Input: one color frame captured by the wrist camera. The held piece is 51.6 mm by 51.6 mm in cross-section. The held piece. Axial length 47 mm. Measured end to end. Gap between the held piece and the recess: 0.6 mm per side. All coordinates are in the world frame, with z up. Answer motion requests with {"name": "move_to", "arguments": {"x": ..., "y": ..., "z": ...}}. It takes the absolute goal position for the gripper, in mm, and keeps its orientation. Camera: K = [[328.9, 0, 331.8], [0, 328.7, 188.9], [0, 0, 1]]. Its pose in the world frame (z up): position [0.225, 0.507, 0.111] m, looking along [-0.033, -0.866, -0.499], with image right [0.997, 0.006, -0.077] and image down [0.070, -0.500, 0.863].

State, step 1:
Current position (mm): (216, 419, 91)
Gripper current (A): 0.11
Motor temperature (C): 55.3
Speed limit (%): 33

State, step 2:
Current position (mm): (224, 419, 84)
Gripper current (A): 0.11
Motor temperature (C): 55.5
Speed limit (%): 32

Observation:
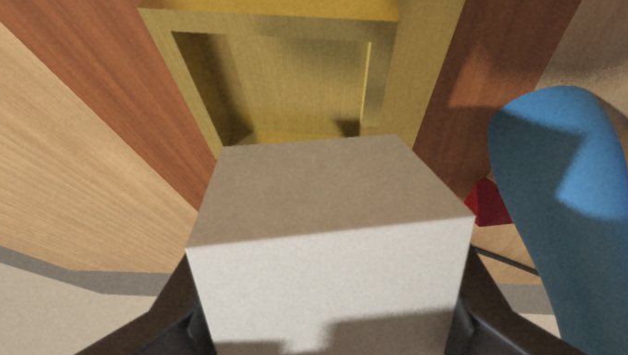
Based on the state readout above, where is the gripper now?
(224, 419, 84)
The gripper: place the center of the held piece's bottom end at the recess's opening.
{"name": "move_to", "arguments": {"x": 211, "y": 438, "z": 56}}
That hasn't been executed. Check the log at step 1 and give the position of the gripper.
(216, 419, 91)
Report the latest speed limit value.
32%
